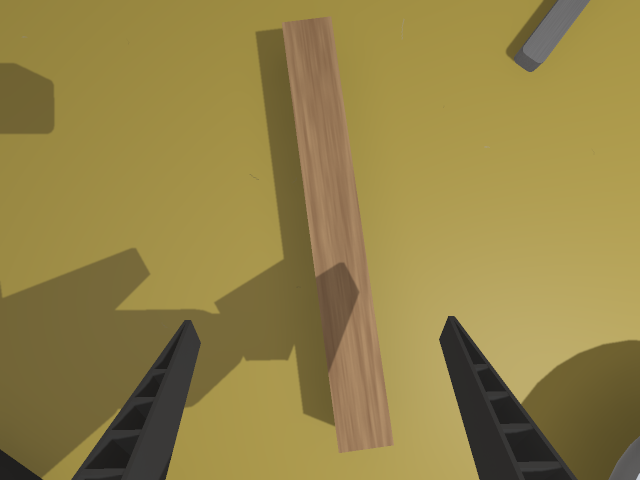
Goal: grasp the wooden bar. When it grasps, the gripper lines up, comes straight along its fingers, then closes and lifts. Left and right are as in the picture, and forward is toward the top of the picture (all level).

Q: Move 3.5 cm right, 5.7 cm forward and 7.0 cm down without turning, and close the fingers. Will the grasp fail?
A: No.

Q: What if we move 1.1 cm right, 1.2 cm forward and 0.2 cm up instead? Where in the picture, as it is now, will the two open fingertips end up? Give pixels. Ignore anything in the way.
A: (221, 303) and (470, 300)

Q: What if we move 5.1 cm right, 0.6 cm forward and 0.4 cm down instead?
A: (315, 316) and (554, 312)
